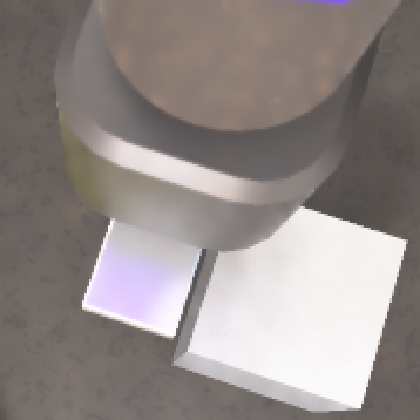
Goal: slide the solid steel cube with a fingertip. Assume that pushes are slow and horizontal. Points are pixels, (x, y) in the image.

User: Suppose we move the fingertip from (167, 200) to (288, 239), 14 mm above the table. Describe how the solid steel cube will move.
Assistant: It slides, and turns clockwise by about 35° (seen from above).
